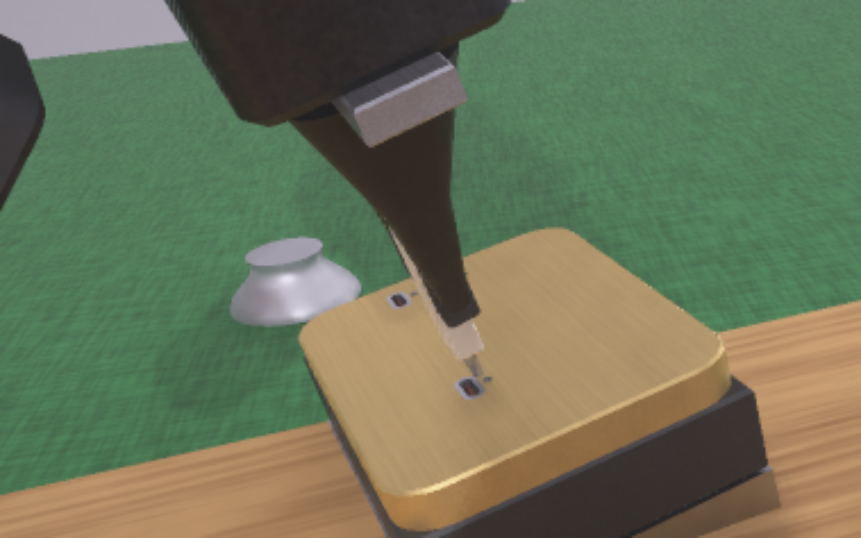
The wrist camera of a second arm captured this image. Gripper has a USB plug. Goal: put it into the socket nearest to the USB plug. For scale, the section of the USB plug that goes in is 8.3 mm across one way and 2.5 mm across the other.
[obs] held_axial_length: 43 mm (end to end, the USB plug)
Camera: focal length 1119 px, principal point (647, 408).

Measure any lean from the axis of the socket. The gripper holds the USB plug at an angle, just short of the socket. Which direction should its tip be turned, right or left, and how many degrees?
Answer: Left, 5 degrees
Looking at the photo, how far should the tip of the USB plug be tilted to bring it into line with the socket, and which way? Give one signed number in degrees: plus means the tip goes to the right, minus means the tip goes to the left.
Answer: -5°
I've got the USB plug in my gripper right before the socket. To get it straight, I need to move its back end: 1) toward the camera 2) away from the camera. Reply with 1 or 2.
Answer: 2
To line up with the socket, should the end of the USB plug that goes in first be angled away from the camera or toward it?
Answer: toward
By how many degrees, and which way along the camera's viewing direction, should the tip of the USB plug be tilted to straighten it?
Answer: 10° toward the camera
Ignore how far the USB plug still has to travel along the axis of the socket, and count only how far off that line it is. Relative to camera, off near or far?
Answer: Far
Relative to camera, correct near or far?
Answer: Near
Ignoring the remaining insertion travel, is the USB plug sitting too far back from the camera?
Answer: Yes.
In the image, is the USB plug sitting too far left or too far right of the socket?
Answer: Right
